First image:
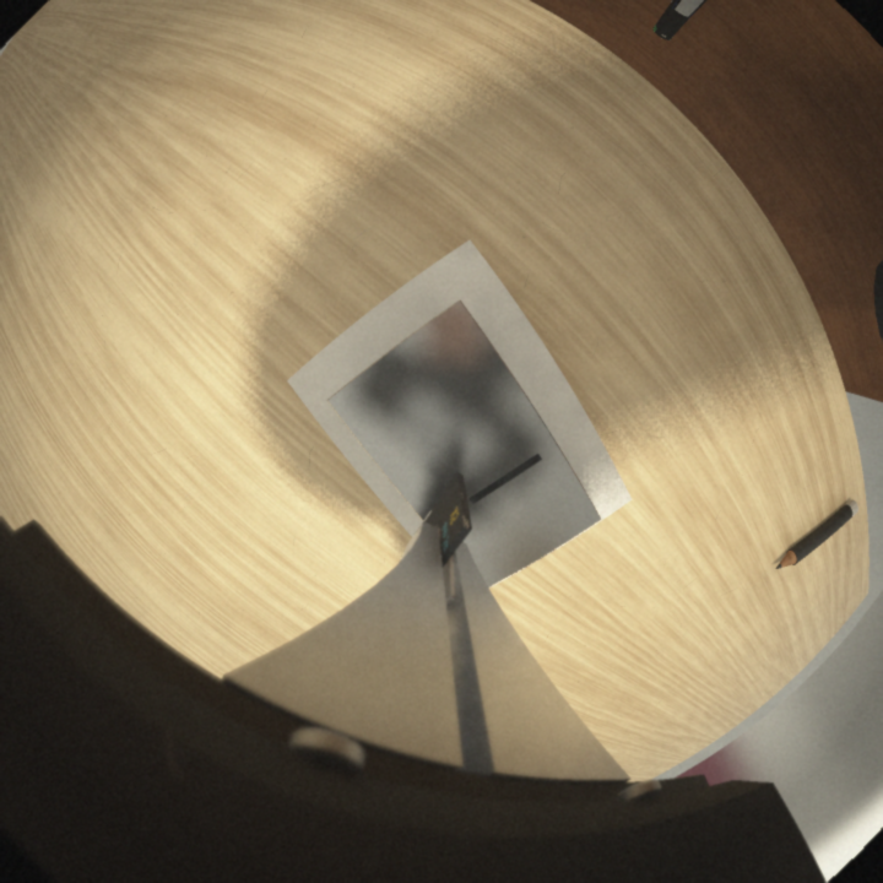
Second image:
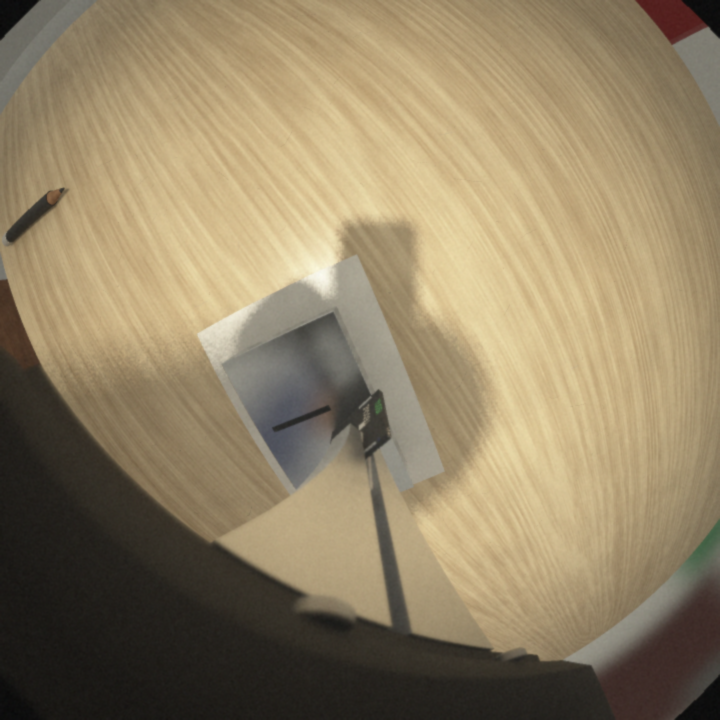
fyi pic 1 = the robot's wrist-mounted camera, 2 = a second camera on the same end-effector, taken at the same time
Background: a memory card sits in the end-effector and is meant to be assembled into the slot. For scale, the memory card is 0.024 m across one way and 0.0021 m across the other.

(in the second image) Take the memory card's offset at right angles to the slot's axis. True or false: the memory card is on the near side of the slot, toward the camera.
True

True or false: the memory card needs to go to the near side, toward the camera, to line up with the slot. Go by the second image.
False

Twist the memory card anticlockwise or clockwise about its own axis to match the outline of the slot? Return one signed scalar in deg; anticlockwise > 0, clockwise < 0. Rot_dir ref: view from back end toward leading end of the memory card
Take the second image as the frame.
-22.2

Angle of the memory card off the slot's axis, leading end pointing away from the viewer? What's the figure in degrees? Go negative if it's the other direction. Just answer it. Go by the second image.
-1.3
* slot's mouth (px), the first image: (505, 479)
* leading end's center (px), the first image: (437, 505)
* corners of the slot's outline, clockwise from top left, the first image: (468, 498), (538, 452), (542, 459), (473, 504)
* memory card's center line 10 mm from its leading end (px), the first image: (437, 521)
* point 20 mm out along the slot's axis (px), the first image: (516, 510)
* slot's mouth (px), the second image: (300, 419)
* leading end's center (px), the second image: (356, 412)
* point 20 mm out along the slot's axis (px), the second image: (291, 446)
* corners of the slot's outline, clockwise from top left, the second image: (271, 427), (328, 404), (331, 410), (274, 432)
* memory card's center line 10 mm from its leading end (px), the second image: (356, 425)
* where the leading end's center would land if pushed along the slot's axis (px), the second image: (356, 410)
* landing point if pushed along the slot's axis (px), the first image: (438, 503)

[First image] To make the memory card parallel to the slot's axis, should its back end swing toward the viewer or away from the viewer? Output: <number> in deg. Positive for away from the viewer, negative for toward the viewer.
1.2
